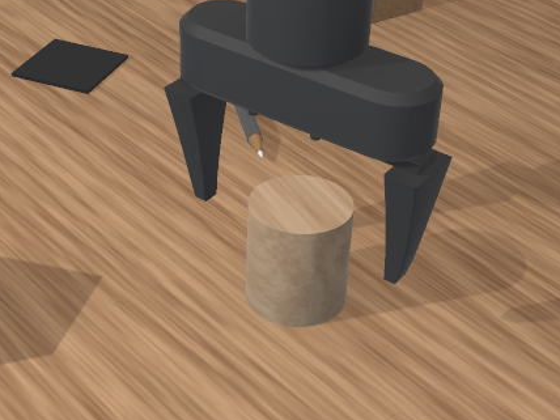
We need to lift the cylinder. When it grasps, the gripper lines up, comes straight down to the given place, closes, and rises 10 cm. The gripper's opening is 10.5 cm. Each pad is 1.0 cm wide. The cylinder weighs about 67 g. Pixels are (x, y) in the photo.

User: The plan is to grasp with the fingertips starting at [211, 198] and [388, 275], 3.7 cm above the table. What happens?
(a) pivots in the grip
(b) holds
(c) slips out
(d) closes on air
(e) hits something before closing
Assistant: b
